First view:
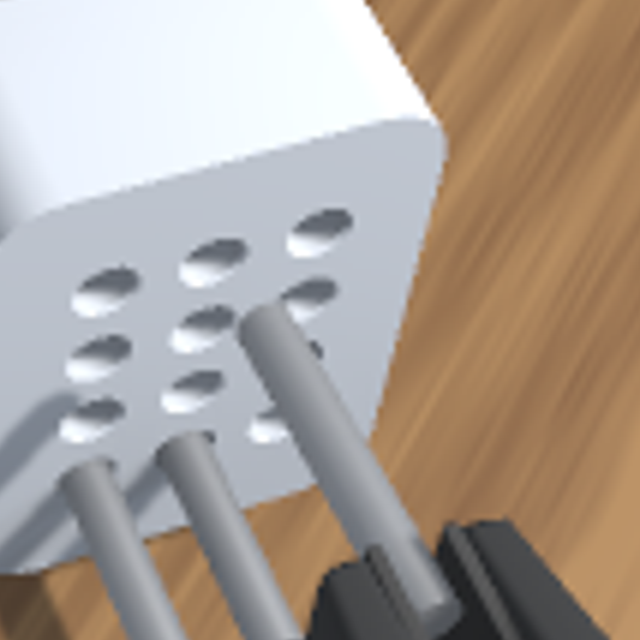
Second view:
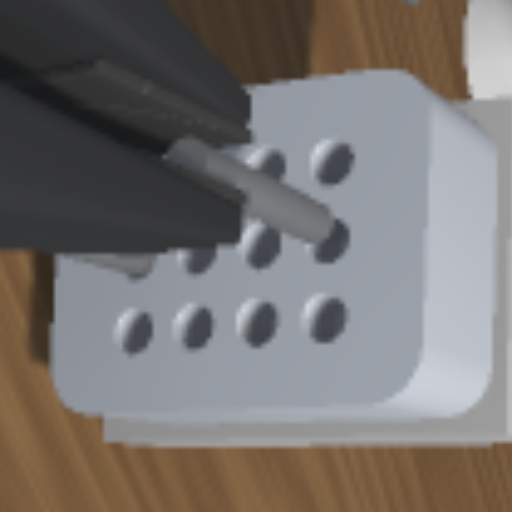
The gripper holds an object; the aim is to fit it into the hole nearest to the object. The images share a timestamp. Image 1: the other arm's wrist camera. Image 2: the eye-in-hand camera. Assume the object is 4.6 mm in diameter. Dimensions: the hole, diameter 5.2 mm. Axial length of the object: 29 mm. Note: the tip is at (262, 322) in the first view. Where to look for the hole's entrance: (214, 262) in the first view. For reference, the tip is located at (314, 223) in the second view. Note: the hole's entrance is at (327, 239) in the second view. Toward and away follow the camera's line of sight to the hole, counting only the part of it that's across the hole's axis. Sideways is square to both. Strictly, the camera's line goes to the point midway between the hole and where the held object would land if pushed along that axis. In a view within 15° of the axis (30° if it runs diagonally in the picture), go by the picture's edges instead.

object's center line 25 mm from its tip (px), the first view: (408, 580)
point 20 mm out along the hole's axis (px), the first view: (317, 464)
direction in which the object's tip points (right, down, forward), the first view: [-0.34, -0.70, 0.63]
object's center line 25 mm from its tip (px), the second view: (205, 171)
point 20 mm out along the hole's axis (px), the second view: (237, 203)
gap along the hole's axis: 9 mm
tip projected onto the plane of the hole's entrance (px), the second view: (350, 238)
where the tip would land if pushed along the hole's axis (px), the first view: (219, 238)

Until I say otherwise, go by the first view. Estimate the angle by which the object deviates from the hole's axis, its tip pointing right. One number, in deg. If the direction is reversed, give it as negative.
-2

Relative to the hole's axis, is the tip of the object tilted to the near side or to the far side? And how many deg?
far side, 4°

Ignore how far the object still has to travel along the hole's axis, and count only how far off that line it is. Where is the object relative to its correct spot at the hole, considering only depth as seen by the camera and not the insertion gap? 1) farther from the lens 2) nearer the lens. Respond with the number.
2

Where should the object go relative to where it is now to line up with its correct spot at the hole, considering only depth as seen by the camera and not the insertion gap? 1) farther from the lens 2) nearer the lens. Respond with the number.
1

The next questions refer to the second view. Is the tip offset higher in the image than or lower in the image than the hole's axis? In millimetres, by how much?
higher, 1 mm

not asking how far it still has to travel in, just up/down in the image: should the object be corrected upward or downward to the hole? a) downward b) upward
a
